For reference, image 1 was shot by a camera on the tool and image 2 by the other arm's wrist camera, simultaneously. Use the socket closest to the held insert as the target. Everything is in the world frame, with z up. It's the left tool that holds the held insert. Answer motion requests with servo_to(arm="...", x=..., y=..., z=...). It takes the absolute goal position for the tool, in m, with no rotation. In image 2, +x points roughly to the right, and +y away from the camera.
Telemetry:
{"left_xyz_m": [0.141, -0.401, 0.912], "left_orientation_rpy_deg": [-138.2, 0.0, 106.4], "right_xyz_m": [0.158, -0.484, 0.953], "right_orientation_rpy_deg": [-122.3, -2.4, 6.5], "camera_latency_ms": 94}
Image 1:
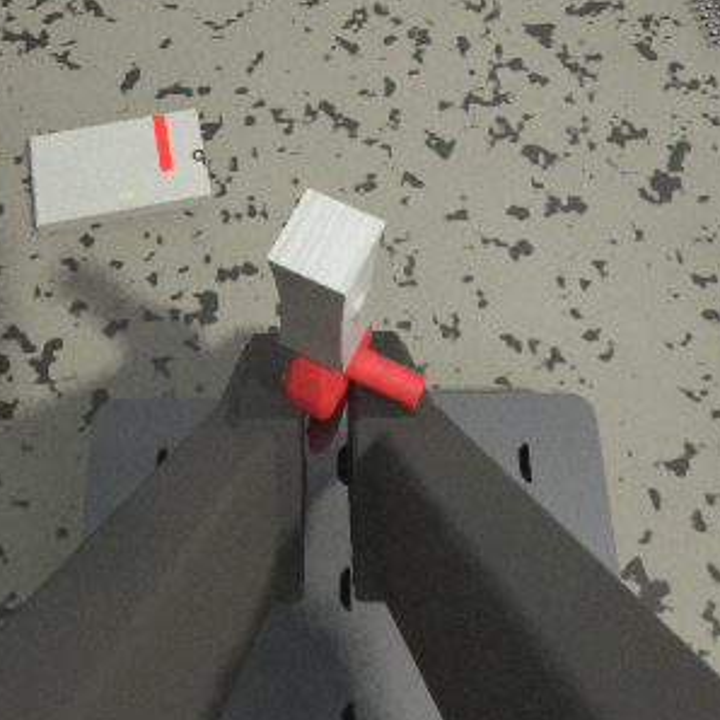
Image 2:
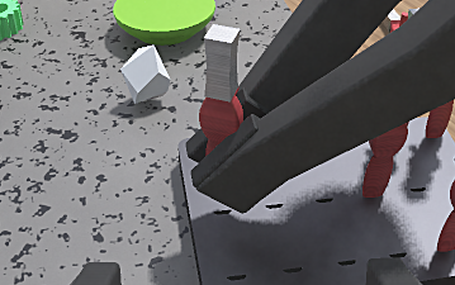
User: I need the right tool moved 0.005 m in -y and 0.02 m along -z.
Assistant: servo_to(arm="right", x=0.158, y=-0.489, z=0.933)
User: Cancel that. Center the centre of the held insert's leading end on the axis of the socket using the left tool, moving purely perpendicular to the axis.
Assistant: servo_to(arm="left", x=0.142, y=-0.398, z=0.912)
